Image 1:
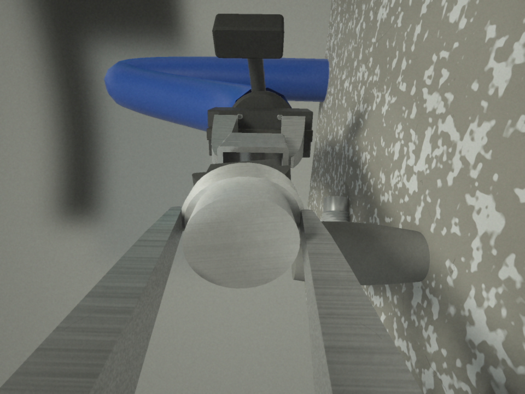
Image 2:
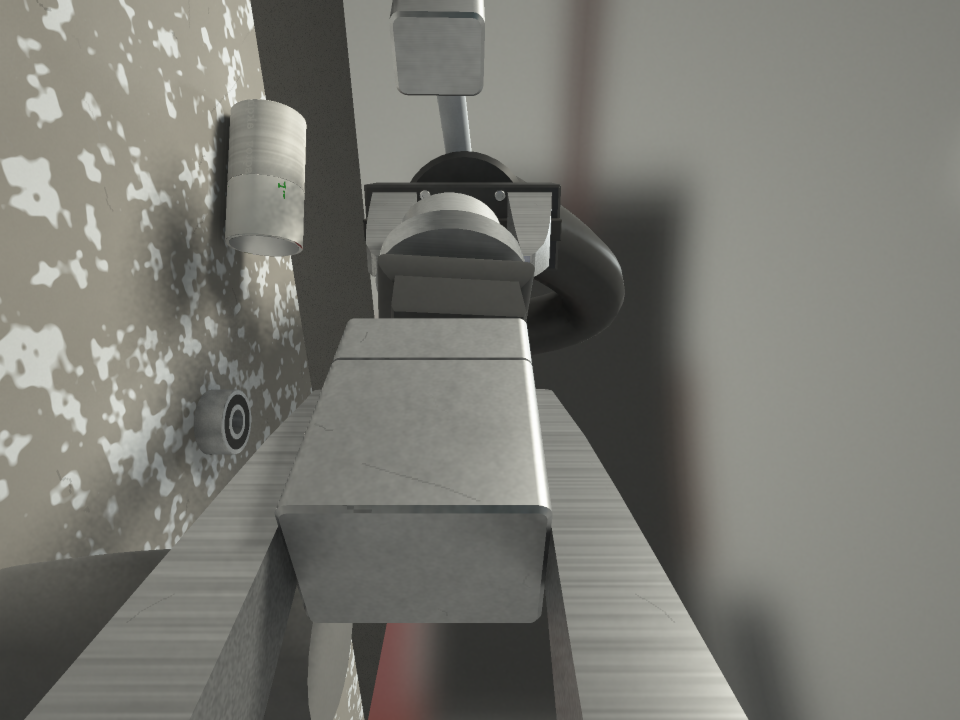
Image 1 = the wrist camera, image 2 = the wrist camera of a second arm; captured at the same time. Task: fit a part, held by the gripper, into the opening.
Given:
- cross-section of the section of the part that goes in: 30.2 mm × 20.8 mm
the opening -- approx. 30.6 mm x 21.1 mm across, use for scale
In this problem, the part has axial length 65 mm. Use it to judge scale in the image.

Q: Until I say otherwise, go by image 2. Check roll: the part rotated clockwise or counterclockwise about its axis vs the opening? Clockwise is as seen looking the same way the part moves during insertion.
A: Counterclockwise
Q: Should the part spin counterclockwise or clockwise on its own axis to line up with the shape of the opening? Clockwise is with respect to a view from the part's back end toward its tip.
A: Clockwise
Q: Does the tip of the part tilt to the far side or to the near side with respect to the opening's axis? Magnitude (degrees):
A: 1° to the far side
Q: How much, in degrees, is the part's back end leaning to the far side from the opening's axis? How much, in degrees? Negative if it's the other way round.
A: -1
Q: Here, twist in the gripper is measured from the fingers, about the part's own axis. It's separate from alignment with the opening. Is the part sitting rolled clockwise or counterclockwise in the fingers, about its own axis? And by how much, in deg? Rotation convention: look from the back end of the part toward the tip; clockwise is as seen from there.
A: 5° counterclockwise
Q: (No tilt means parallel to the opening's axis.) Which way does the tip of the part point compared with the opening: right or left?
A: Right
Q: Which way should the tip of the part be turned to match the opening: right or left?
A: Left
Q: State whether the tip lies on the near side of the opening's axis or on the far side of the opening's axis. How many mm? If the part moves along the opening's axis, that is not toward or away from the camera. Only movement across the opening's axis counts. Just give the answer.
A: 1.2 mm to the far side
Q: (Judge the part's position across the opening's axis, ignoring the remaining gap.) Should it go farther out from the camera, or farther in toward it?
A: Farther in toward the camera, 1.2 mm.
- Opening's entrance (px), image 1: (252, 172)
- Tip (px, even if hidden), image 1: (244, 181)
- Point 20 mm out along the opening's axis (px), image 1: (250, 184)
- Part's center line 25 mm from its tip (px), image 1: (243, 198)
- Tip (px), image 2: (456, 350)
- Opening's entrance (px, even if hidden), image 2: (439, 373)
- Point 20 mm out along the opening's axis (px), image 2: (444, 324)
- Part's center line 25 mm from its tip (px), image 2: (454, 297)
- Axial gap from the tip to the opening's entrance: 11.0 mm
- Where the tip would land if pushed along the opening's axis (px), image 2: (455, 378)
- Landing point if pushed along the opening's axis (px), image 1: (246, 175)
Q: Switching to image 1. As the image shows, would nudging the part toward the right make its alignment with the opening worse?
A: No
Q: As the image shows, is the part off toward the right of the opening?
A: No
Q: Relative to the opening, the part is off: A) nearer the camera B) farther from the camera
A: B
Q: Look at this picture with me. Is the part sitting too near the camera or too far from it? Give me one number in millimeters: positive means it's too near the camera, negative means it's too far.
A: -2.3 mm
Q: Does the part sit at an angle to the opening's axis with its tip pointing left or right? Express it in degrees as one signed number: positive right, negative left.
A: -3
